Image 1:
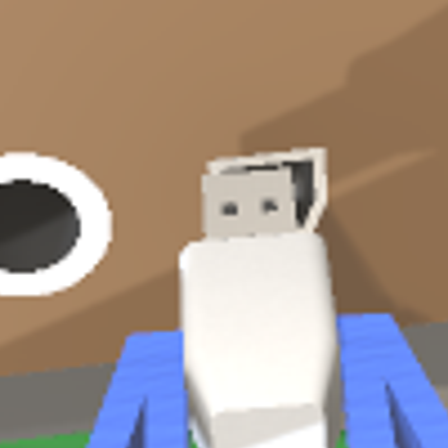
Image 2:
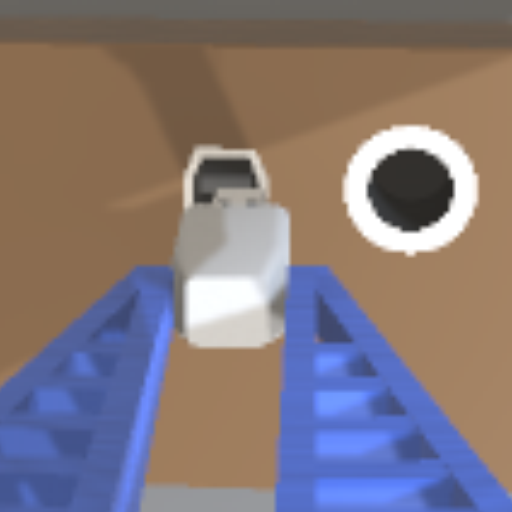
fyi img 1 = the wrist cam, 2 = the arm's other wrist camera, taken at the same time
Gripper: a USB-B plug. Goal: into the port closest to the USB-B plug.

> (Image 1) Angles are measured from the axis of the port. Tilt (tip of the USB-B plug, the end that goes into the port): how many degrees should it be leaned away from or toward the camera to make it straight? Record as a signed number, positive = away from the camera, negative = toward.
-2°
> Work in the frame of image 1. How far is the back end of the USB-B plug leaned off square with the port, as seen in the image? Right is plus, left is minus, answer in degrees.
-3°
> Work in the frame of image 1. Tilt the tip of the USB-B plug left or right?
Left
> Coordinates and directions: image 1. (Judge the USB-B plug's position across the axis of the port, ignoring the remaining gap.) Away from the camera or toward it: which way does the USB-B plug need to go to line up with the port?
away
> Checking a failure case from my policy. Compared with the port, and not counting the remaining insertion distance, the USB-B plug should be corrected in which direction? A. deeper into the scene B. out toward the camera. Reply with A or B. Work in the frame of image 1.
A
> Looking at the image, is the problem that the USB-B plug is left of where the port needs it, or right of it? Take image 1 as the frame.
It's left of it.
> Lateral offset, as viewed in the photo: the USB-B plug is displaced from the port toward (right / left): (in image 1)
Left
